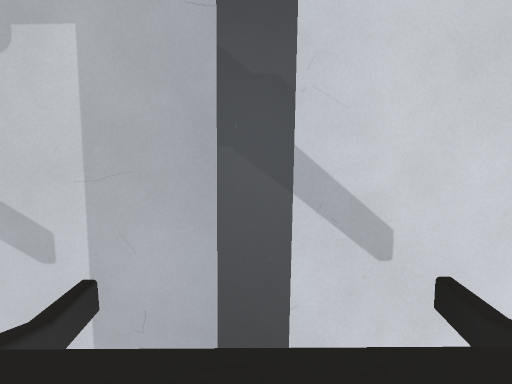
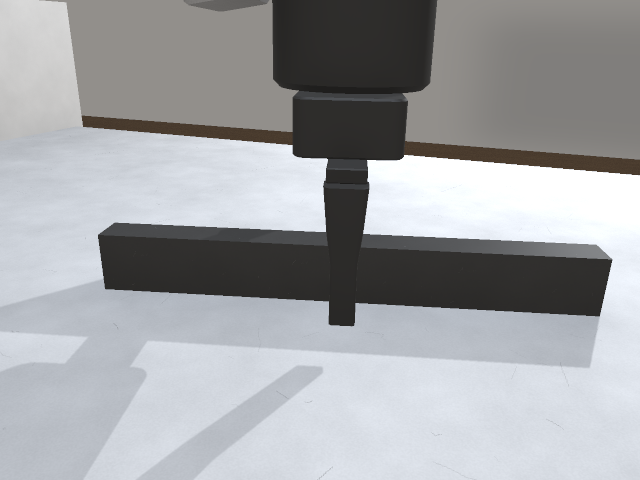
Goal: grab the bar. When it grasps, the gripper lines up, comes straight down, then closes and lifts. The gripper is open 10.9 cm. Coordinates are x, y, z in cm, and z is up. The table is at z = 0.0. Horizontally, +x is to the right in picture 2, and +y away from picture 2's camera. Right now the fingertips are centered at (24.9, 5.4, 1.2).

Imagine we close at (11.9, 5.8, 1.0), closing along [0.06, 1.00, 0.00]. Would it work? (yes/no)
yes
